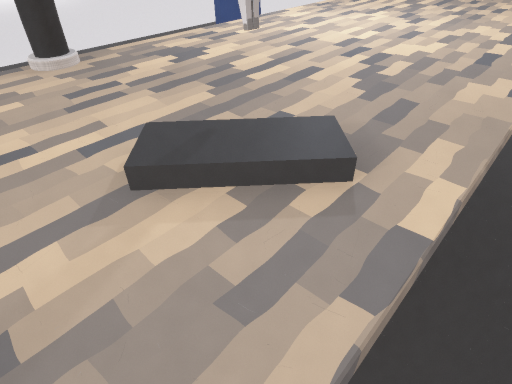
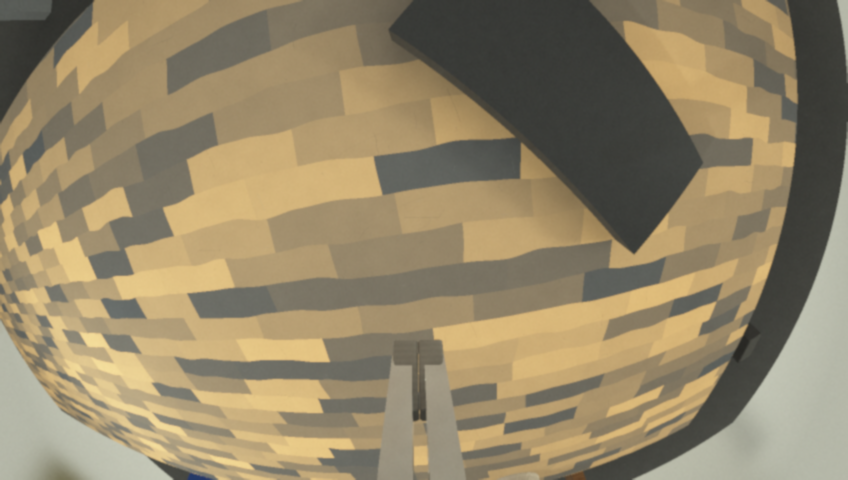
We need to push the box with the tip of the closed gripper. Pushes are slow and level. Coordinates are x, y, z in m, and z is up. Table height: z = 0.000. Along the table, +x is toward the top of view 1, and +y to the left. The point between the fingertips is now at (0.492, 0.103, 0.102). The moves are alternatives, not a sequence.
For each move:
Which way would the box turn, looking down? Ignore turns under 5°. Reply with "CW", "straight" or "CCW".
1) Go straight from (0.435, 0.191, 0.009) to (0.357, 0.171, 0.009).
CCW
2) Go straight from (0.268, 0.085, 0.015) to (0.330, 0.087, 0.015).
CCW
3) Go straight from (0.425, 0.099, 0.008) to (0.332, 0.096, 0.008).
CW
